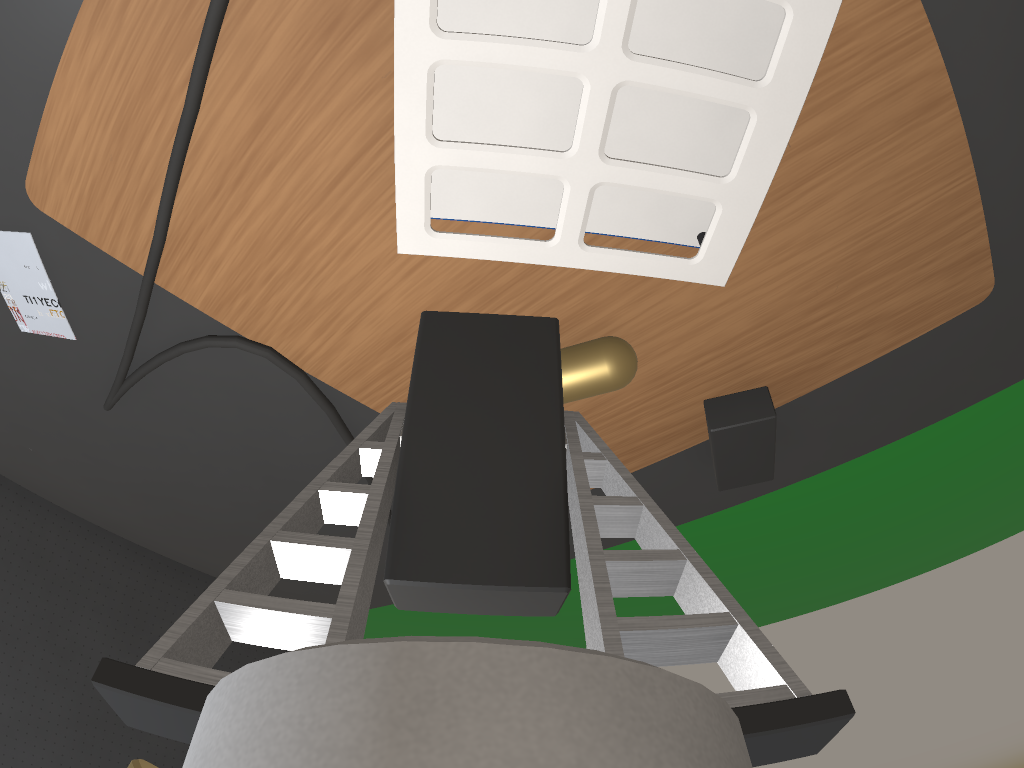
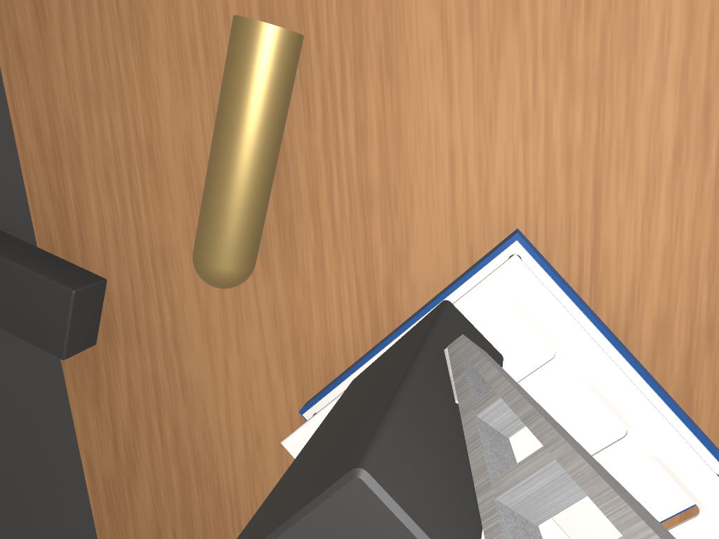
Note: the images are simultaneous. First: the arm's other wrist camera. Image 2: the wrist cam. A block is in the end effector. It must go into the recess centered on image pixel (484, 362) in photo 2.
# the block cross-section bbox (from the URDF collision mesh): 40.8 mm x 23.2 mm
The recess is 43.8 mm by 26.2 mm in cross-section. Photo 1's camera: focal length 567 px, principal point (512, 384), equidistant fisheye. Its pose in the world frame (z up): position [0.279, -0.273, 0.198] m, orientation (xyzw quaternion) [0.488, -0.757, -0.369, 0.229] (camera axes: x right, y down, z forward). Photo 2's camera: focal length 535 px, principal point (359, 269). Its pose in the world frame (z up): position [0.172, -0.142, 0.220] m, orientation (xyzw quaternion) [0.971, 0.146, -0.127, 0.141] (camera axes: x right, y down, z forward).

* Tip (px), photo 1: (488, 338)
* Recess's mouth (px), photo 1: (495, 207)
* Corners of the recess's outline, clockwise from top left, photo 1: (430, 169), (565, 181), (553, 244), (429, 233)
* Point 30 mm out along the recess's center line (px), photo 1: (491, 263)
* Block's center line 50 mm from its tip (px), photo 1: (481, 483)
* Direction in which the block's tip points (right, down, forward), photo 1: [0.01, -0.79, 0.61]
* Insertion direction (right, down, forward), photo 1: [0.01, -0.78, 0.62]
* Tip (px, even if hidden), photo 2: (424, 370)
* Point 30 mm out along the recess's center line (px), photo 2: (477, 401)
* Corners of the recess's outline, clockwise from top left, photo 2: (416, 369), (508, 298), (559, 355), (463, 421)
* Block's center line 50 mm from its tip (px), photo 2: (378, 471)
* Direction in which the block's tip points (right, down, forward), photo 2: [0.30, -0.23, 0.93]
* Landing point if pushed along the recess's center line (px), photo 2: (444, 323)
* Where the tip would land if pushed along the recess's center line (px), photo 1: (493, 254)
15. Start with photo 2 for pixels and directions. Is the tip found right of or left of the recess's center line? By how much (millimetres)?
Left, 17.4 mm
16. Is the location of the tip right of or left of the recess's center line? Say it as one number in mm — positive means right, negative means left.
-17.4
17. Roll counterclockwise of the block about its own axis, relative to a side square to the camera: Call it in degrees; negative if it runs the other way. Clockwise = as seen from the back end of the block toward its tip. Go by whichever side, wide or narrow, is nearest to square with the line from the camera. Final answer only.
-23
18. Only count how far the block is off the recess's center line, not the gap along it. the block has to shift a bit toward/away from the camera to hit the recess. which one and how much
away, 10.0 mm
